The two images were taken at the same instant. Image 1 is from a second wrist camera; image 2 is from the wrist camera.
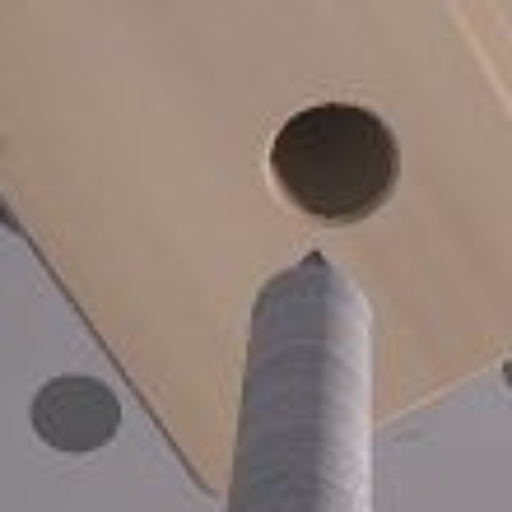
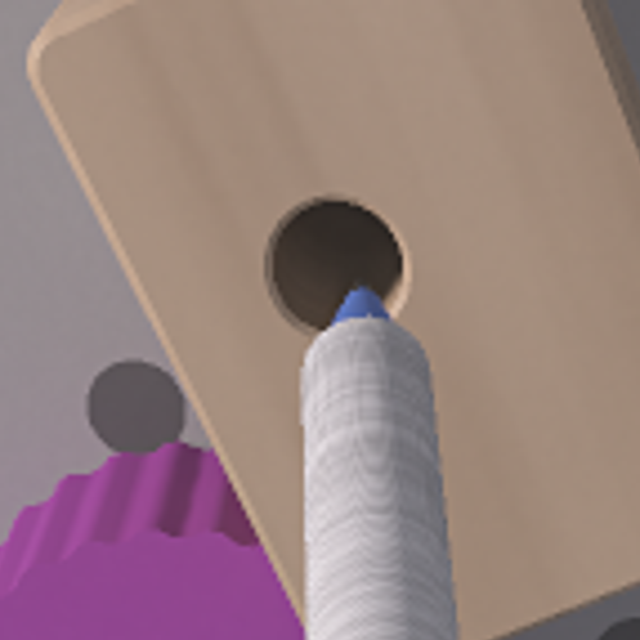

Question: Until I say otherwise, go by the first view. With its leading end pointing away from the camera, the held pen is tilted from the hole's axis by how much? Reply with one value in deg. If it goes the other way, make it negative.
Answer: 8

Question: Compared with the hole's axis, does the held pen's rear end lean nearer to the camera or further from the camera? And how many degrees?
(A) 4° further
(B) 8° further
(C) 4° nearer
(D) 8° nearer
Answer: D

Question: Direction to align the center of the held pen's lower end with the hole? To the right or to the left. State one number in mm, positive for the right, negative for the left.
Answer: 1.9

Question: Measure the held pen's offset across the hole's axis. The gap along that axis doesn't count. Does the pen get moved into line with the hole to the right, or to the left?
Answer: right

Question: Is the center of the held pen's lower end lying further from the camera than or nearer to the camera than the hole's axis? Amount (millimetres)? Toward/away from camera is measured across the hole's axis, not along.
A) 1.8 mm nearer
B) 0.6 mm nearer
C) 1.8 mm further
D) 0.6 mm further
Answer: C

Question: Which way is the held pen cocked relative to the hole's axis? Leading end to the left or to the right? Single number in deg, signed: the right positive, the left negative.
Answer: 3
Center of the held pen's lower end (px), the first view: (314, 255)
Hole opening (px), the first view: (331, 164)
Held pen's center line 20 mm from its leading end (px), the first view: (308, 361)
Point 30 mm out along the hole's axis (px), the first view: (359, 371)
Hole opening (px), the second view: (337, 270)
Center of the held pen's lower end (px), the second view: (361, 284)
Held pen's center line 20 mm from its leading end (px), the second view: (370, 434)
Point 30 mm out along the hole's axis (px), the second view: (315, 417)
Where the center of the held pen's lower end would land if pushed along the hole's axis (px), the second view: (366, 242)
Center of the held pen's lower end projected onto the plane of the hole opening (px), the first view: (307, 191)
